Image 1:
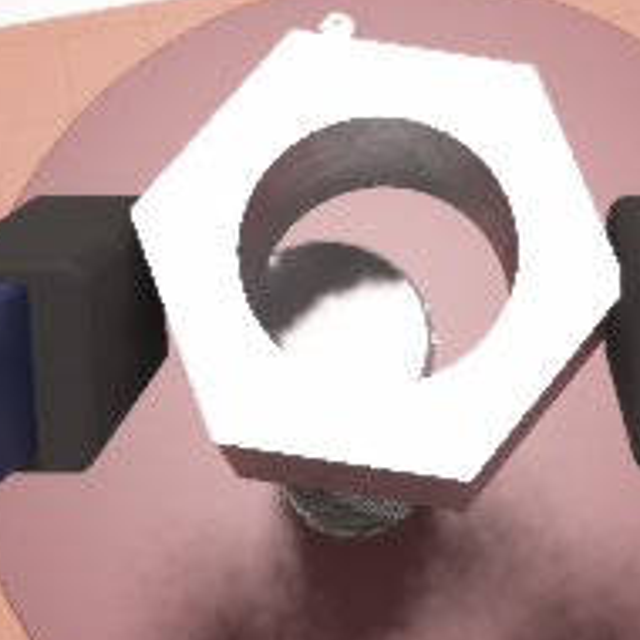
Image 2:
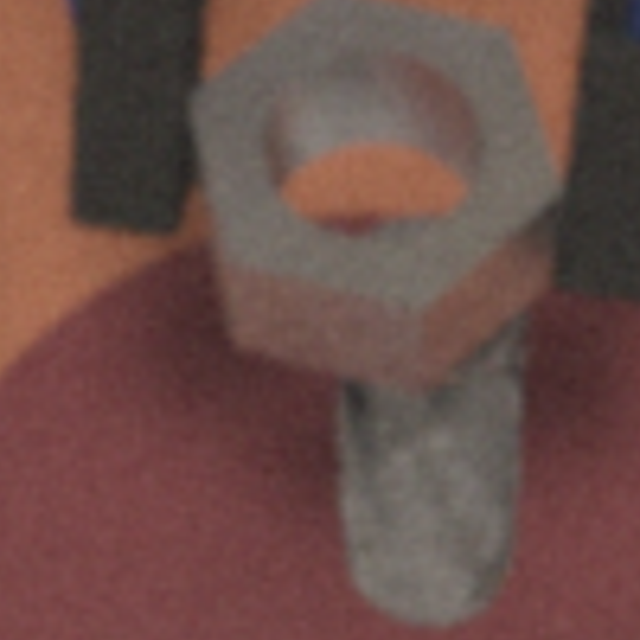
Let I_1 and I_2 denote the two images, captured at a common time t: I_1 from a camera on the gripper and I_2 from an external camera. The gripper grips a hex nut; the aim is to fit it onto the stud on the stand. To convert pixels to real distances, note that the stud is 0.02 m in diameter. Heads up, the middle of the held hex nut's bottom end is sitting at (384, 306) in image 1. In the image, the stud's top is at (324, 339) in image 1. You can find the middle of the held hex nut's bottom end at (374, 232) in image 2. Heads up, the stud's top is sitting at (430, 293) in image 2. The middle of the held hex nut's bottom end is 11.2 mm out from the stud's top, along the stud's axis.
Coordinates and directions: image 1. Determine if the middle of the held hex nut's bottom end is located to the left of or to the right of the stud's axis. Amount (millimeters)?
5.6 mm right

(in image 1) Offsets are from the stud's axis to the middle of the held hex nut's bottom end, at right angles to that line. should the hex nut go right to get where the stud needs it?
no

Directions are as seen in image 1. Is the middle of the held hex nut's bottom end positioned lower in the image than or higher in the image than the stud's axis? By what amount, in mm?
0.1 mm higher

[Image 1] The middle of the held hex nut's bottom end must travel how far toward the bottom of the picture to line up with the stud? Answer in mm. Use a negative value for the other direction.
+0.1

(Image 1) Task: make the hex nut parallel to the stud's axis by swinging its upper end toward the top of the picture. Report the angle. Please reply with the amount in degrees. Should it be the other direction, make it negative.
0
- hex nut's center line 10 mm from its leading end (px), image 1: (380, 273)
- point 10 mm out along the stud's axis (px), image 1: (317, 310)
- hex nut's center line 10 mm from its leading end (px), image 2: (373, 180)
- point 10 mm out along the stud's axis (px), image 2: (430, 244)
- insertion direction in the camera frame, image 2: [0.06, 0.59, 0.80]
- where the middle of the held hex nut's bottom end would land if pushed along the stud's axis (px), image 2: (376, 287)
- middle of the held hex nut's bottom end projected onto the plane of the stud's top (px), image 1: (387, 338)
